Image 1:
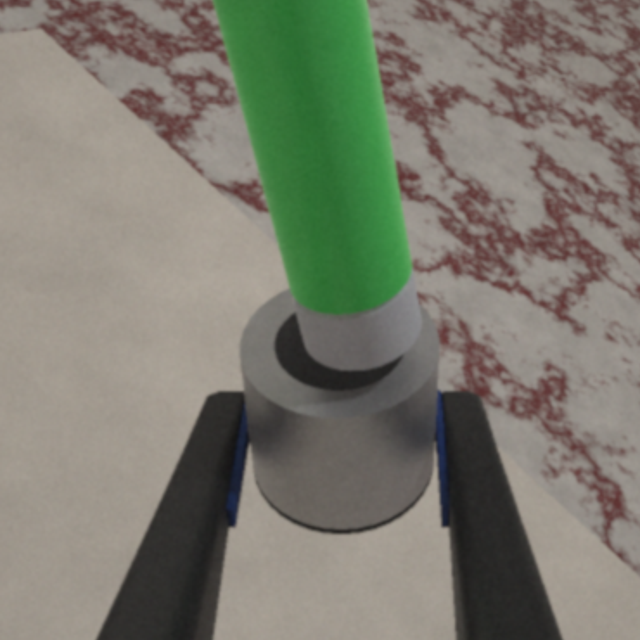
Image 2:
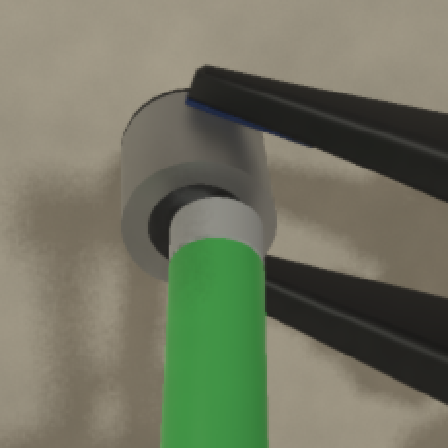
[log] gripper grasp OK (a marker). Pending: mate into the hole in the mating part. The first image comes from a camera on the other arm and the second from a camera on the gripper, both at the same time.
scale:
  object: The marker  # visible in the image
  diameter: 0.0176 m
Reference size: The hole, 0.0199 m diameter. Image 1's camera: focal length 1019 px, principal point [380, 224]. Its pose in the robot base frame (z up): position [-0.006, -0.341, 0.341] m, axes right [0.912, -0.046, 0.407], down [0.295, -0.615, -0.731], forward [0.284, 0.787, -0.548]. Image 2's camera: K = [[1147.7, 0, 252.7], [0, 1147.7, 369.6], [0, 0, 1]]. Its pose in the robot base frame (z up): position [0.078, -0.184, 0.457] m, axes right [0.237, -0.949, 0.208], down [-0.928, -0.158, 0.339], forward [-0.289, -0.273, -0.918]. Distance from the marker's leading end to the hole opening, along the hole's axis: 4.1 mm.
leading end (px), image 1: [363, 332]
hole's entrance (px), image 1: [339, 342]
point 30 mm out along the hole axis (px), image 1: [334, 180]
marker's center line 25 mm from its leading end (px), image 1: [333, 194]
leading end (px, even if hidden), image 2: [217, 227]
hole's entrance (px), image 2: [199, 227]
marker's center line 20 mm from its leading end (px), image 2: [216, 306]
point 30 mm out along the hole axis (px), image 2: [208, 329]
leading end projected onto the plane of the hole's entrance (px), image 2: [215, 215]
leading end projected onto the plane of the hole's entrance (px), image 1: [363, 352]

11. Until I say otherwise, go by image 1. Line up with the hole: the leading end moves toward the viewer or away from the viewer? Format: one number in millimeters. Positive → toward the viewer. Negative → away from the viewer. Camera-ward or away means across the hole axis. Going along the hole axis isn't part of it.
-2.3

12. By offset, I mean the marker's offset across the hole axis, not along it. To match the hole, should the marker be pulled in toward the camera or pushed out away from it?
Pushed out

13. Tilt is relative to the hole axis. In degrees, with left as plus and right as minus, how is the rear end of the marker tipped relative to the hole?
+8.6°

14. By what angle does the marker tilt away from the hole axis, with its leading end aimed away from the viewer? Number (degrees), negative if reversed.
-1.7

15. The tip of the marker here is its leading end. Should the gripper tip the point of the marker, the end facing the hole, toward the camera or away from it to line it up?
Away from it

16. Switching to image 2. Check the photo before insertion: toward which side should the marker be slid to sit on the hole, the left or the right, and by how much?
The left, 3.4 mm

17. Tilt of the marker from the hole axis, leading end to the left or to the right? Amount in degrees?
4.7 deg right

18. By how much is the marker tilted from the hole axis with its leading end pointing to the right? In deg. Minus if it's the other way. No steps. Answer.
4.7
